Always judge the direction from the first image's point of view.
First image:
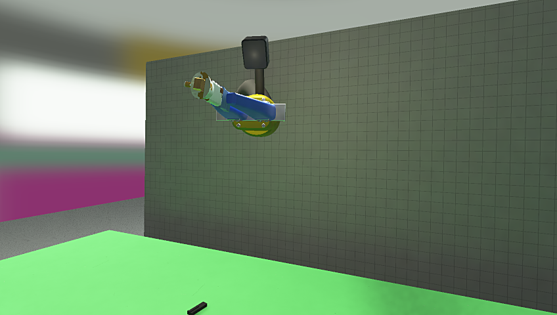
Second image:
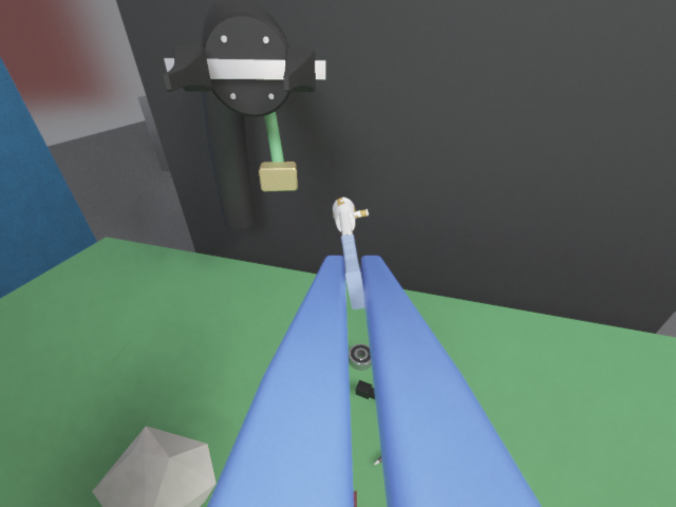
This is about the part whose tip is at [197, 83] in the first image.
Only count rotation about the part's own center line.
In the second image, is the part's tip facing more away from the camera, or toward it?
Away
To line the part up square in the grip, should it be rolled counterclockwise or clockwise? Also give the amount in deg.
10° counterclockwise
